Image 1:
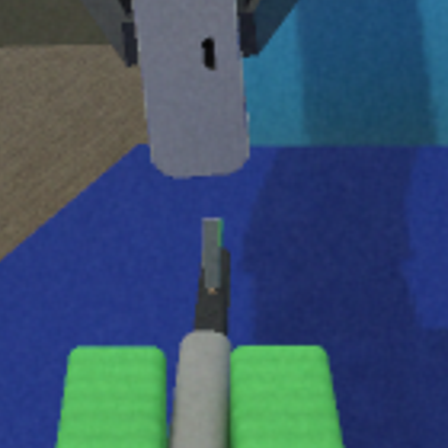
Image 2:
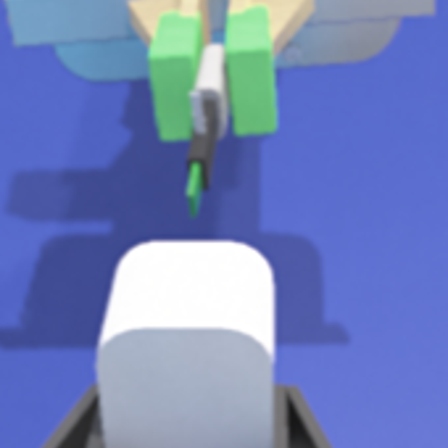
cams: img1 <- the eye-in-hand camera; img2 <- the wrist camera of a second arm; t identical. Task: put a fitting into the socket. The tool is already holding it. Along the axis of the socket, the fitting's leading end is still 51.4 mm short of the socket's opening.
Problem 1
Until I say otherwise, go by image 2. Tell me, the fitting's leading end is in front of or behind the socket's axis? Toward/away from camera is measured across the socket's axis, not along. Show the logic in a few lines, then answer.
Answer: Image 2: tip at (192, 206), socket at (171, 385)
Image 1: tip at (219, 236), socket at (209, 54)
Let g be the gap along the axis, d the offset away from image 2's camera, and s the offset to the right in image 2
s ≈ -0.3 mm
In image 2 it looks 29.7 mm out along the axis: 0.63 g - 0.78 d = 29.7
In image 1 it looks 22.9 mm out along the axis: 0.39 g + 0.9 d + 0.21 s = 22.9
Solving: g = 51.2 mm, d = 3.3 mm
Answer: Behind
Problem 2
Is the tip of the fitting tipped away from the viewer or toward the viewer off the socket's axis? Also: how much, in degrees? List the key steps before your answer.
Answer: Tip at (192, 206)
50 mm back along its center line: (216, 72)
If it were straight, that would be at (207, 92)
The difference has a component of 22.2 px toward the viewer
At about 4.58 px/mm, that's 22.2 / 4.58 = 4.8 mm
Its back end leans asin(4.8 / 50) = 6° that way, so its tip points away from the viewer
Answer: 6 degrees away
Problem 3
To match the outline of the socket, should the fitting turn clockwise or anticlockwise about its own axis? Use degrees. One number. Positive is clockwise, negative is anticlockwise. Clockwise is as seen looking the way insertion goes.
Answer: -5
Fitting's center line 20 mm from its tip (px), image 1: (212, 321)
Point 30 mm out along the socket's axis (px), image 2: (187, 256)
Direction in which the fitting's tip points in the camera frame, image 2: [-0.02, 0.62, -0.79]
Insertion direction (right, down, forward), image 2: [0.02, 0.55, -0.84]
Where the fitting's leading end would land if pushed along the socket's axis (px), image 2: (166, 405)
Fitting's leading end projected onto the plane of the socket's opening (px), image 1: (215, 71)
